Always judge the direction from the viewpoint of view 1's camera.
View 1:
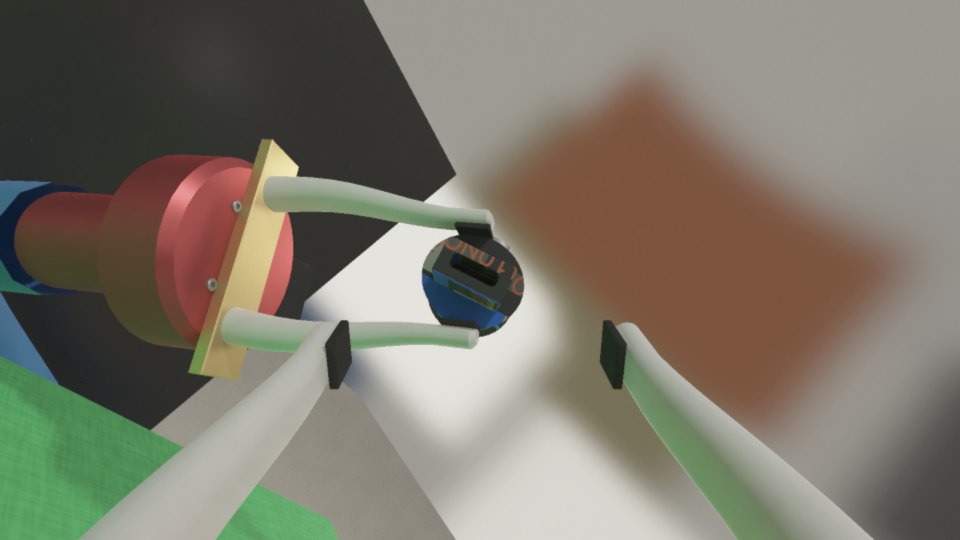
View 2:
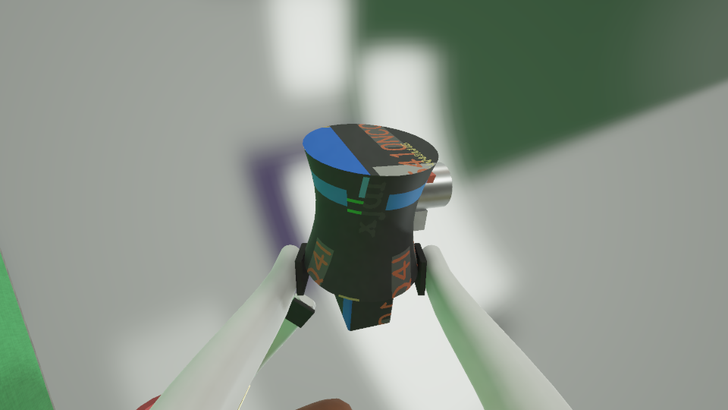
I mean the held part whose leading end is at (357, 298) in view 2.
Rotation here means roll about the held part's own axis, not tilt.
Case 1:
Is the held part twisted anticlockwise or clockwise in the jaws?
Clockwise
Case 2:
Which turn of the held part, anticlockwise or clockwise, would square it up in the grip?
Anticlockwise
